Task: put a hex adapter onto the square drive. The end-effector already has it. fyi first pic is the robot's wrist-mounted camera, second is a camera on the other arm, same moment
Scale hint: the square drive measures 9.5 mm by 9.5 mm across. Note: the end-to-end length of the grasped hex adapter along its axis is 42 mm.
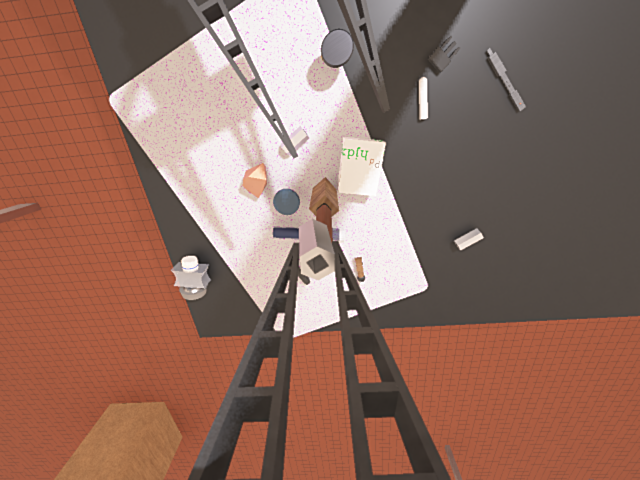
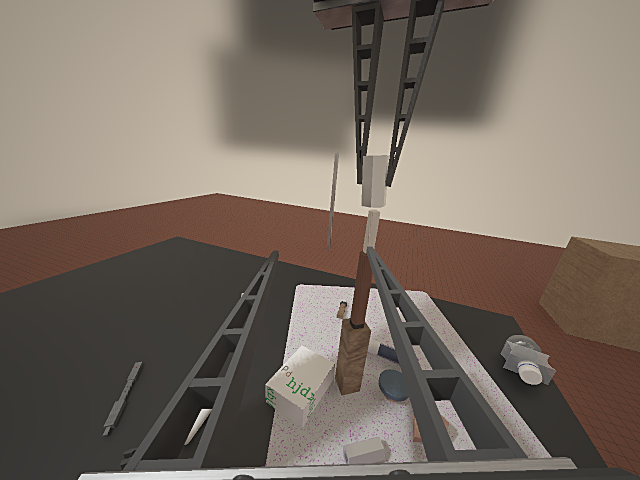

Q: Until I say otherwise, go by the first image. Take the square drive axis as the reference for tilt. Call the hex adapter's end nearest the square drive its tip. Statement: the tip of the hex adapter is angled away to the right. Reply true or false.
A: false
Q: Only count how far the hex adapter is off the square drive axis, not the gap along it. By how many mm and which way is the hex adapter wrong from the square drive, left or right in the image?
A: 9 mm left
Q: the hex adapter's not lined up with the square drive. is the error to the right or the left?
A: to the left
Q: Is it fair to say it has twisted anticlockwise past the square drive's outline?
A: No
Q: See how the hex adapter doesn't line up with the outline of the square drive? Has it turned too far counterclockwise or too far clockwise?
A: clockwise
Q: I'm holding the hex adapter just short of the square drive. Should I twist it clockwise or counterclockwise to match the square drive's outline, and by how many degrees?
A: Counterclockwise, 10 degrees.
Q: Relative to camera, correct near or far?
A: Far
